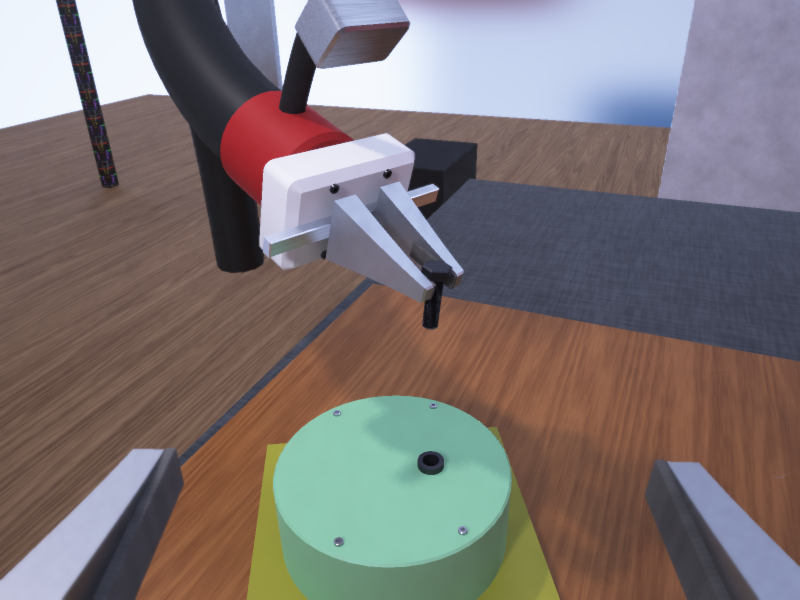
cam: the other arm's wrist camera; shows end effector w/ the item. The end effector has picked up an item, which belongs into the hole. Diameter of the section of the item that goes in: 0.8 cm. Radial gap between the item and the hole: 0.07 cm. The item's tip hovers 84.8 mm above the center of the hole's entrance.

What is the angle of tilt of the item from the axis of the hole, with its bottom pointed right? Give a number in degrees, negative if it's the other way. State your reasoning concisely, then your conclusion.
Bottom at (429, 325)
30 mm back along its center line: (436, 269)
If it were straight, that would be at (430, 269)
The difference has a component of 6.4 px right
At about 2.17 px/mm, that's 6.4 / 2.17 = 2.9 mm
Its back end leans asin(2.9 / 30) = 6° that way, so its bottom points left
Answer: -6
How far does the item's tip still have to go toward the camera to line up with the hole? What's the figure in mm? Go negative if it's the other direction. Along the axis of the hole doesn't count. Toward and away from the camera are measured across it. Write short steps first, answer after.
Bottom at (429, 325), hole at (430, 460)
Gap along the axis ≈ 84.8 mm
Pushed straight in, it lands at (429, 459)
Its miss has a component of 0.8 px away from the camera
Scale that way ≈ 1.27 px/mm
Offset = 0.8 / 1.27 = 0.6 mm
Answer: 0.6
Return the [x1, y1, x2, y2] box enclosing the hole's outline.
[422, 454, 439, 466]
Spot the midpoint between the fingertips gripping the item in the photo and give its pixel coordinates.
(443, 287)
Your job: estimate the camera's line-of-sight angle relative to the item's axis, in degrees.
60 deg
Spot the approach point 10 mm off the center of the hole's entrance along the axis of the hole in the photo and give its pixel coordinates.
(430, 446)
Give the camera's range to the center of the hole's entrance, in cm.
35.0 cm
